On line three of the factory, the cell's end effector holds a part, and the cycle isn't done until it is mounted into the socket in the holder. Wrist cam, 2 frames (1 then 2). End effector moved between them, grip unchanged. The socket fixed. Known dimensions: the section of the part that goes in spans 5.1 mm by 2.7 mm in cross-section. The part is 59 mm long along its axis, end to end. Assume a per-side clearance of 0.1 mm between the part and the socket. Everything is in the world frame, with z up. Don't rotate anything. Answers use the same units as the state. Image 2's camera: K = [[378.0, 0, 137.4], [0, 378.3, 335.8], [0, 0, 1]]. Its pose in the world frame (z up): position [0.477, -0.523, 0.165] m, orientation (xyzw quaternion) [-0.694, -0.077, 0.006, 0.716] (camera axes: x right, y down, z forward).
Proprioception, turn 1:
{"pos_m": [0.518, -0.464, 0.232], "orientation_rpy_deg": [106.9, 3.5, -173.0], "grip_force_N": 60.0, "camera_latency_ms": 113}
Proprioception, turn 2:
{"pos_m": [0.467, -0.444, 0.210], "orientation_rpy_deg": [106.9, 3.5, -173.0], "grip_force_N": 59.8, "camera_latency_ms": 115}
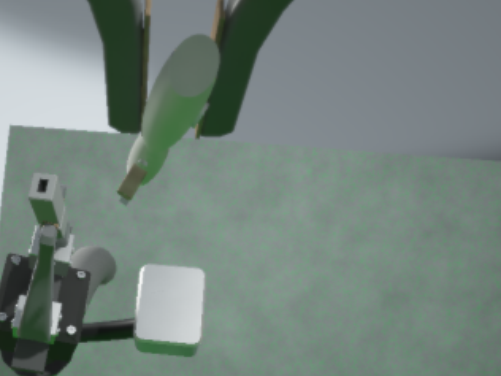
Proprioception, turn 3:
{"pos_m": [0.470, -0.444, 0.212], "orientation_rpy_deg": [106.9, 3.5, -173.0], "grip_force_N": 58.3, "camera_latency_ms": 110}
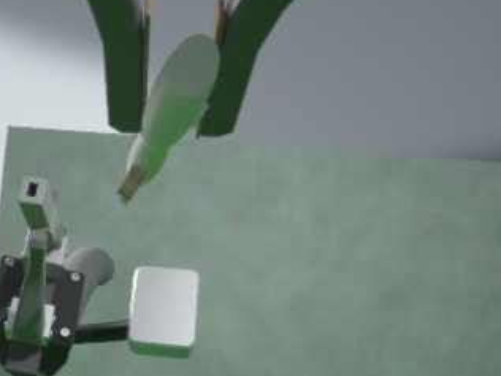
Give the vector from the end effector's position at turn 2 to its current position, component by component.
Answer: [0.003, 0.000, 0.002]

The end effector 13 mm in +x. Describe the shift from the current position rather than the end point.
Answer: [0.013, 0.000, 0.000]
